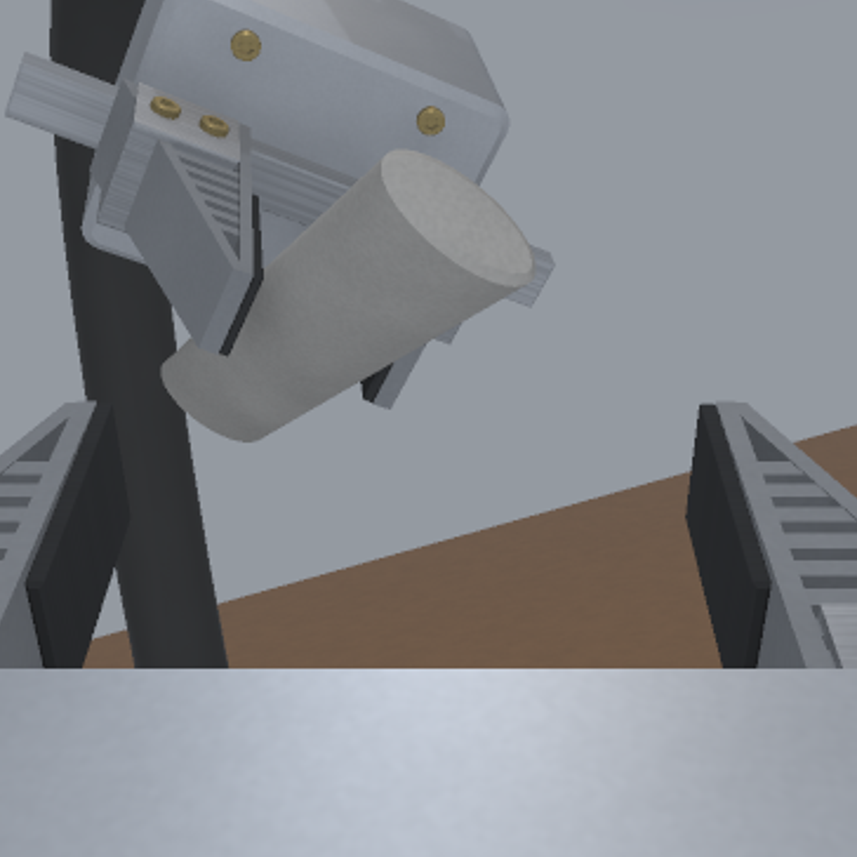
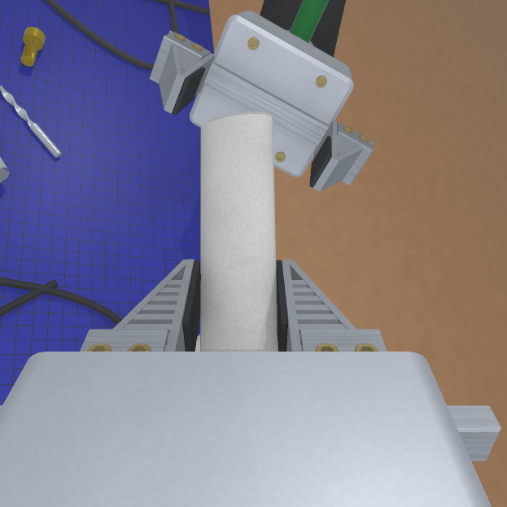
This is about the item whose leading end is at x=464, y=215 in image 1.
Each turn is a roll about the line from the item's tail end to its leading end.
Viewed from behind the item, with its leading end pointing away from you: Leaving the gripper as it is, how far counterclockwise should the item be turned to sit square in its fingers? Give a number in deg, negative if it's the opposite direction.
-20
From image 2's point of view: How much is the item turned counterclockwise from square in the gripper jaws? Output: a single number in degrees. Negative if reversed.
20
